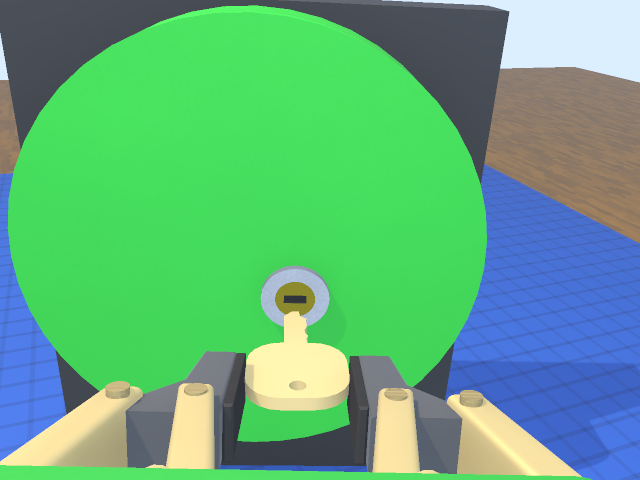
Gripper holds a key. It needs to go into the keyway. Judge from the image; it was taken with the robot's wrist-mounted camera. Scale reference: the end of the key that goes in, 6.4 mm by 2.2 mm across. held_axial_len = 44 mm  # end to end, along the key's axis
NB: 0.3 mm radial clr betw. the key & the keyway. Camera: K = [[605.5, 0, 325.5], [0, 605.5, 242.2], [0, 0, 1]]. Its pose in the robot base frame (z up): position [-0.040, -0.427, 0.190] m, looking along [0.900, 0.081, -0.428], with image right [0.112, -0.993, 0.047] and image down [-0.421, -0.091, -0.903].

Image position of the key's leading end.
(295, 314)

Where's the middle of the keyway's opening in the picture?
(295, 299)

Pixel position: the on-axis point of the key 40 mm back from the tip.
(297, 394)

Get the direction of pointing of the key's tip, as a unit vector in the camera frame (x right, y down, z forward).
[-0.06, -0.34, 0.94]

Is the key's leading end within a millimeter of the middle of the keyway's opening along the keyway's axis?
No

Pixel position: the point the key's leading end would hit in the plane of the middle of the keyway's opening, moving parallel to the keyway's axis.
(295, 292)

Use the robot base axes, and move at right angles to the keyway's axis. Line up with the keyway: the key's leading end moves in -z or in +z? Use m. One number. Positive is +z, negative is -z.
-0.0025

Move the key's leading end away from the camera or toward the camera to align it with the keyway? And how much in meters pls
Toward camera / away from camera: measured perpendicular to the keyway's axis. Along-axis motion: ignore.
Away, 0.0025 m

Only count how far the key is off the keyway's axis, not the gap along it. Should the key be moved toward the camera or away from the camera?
away from the camera

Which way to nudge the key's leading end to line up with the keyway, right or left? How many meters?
Left, 0.0001 m

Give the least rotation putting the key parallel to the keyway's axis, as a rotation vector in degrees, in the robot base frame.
[1, -5, -1]

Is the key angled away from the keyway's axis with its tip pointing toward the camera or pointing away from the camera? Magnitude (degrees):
Away, 5°

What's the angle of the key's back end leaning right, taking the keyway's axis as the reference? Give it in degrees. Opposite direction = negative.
+1

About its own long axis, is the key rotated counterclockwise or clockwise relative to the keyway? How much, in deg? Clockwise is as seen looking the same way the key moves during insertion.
0°

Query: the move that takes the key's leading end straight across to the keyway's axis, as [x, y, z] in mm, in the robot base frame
[0.0, 0.1, -2.5]
